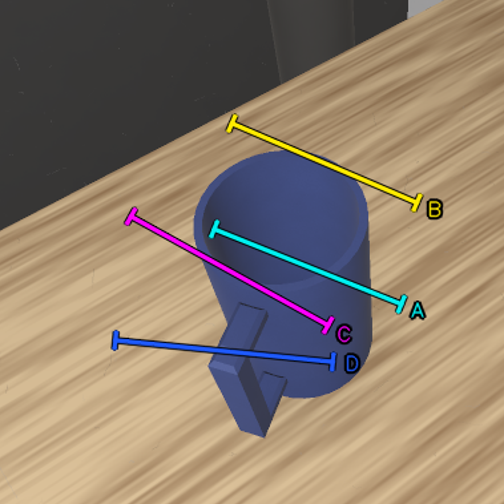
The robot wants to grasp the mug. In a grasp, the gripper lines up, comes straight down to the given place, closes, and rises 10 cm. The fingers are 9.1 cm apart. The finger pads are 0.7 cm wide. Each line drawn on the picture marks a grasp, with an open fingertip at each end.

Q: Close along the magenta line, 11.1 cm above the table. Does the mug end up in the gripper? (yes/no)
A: no
